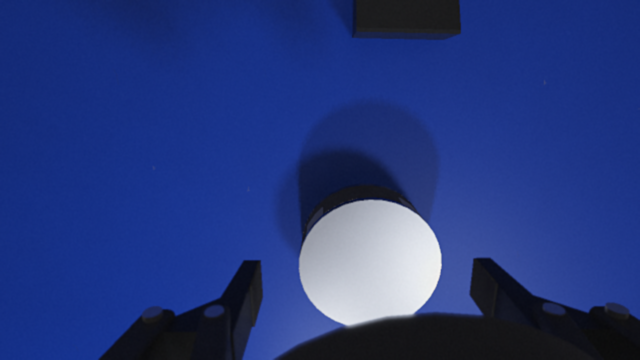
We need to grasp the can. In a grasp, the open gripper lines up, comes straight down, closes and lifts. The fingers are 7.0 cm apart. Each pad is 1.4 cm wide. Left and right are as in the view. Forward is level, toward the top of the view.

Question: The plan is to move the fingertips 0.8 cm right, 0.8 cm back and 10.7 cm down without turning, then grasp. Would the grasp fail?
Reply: Yes
